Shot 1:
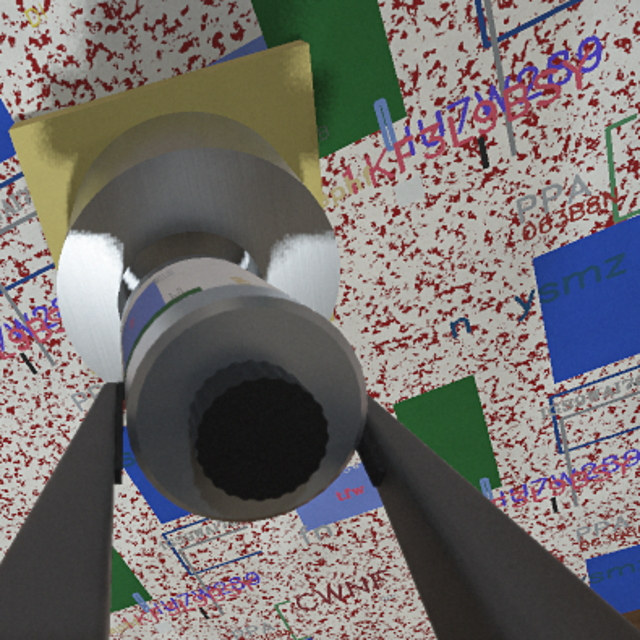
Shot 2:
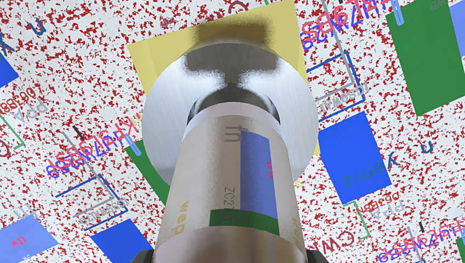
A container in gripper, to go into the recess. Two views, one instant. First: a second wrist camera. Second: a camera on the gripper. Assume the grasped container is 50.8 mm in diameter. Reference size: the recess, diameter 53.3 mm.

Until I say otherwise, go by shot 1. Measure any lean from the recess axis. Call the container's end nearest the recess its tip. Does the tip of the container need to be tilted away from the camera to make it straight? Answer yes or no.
no
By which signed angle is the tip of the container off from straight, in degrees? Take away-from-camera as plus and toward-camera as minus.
+15°
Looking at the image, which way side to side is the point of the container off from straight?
Left
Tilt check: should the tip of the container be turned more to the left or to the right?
right
